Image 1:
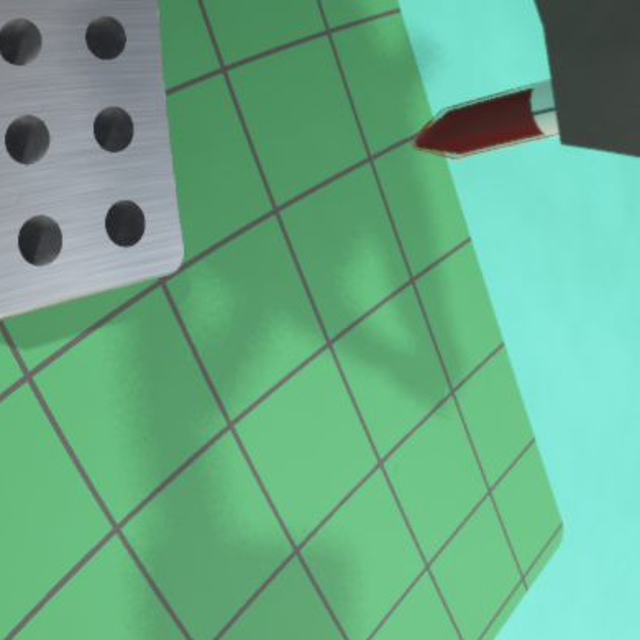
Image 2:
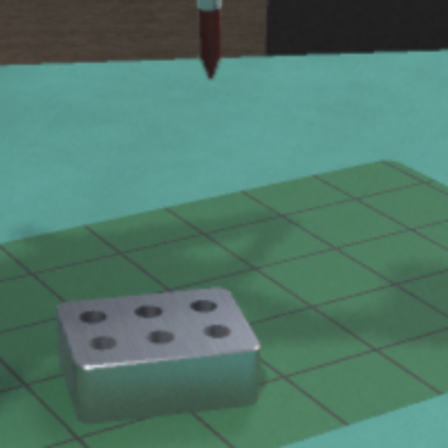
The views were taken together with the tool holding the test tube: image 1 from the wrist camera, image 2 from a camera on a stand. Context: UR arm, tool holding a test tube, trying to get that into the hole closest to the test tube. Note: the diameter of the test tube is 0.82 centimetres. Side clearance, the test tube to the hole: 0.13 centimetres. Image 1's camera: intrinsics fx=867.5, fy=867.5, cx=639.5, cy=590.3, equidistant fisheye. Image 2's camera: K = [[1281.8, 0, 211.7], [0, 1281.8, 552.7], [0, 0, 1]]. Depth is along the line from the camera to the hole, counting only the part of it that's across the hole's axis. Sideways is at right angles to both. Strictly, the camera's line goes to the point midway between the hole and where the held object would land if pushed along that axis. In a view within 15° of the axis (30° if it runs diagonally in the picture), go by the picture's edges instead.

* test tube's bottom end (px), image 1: (415, 143)
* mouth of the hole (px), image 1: (125, 223)
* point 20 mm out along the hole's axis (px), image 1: (174, 205)
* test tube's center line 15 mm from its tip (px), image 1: (493, 122)
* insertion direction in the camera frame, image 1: [-0.90, -0.12, 0.42]
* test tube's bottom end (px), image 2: (211, 79)
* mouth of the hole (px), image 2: (203, 306)
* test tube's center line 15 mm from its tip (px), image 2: (210, 35)
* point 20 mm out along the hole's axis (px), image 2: (204, 257)
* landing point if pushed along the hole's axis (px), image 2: (208, 307)
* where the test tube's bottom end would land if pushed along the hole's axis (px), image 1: (121, 231)
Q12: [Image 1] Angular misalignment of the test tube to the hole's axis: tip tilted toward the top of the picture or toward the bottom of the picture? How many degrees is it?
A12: 3 deg down
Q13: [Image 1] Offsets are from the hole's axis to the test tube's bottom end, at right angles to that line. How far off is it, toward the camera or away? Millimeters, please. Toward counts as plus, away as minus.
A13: +1.4 mm
